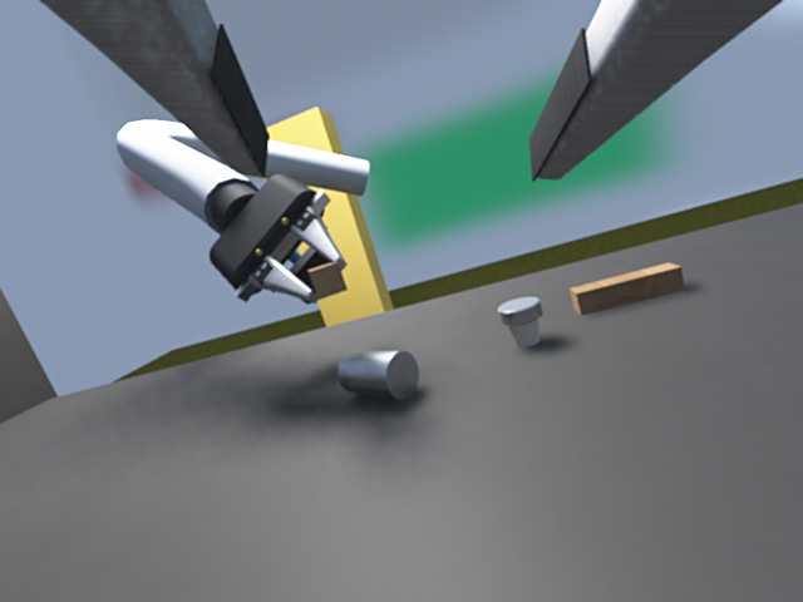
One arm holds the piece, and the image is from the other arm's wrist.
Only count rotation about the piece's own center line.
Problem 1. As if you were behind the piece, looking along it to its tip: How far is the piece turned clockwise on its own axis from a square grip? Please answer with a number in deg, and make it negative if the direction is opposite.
-32
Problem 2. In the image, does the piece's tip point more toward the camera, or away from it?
Toward
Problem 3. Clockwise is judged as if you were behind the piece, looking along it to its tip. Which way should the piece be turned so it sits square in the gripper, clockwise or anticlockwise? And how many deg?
Clockwise, 32°
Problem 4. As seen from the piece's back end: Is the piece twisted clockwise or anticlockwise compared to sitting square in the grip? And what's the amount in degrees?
Anticlockwise, 32°
